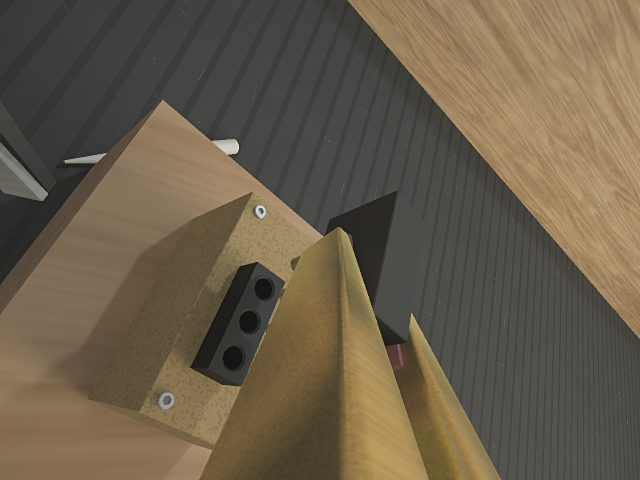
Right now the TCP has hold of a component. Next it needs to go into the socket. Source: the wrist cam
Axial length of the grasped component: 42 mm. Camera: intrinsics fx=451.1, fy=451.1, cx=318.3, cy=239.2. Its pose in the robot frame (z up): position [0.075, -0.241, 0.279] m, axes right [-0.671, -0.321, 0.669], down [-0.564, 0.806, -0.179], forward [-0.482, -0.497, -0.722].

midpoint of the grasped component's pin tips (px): (284, 296)
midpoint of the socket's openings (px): (250, 321)
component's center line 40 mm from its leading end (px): (394, 262)
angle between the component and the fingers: 70°
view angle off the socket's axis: 34°
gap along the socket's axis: 13.2 mm
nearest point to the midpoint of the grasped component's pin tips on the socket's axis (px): (275, 319)
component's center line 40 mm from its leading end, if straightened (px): (389, 281)
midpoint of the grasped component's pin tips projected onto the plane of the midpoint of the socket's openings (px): (259, 300)
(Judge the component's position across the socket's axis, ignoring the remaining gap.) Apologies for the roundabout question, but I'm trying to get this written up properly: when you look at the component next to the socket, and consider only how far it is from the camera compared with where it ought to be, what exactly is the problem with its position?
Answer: It's too far from the camera
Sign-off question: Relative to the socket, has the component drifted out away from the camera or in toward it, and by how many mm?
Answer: Out away from the camera, 4.2 mm
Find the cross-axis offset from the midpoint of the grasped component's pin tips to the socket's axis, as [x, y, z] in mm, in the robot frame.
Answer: [-0.1, 7.6, 0.0]
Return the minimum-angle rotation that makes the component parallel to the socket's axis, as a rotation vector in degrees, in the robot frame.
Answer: [-8, 0, 0]
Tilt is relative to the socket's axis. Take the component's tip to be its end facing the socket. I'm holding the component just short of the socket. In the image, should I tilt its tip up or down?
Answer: Up
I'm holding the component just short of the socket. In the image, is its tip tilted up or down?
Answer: Down
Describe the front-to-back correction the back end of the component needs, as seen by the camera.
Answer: Leaning toward the camera
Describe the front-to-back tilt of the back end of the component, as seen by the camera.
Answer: Leaning away from the camera
